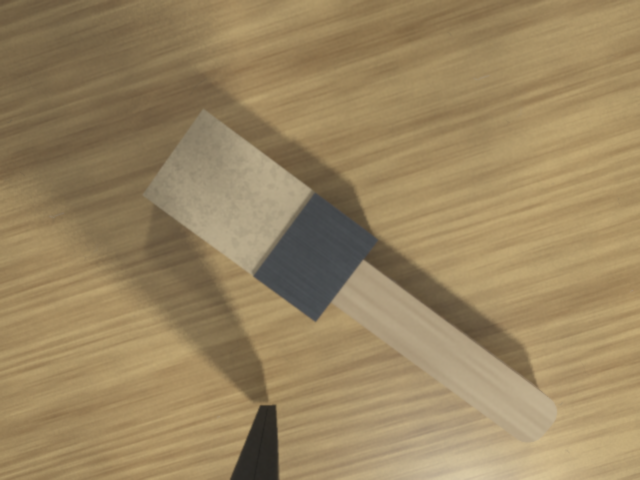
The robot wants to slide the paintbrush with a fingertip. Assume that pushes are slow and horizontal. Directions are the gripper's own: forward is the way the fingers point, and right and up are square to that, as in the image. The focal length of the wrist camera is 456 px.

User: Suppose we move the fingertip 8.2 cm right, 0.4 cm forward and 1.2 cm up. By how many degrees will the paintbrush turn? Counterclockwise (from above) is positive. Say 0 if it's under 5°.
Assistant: 10
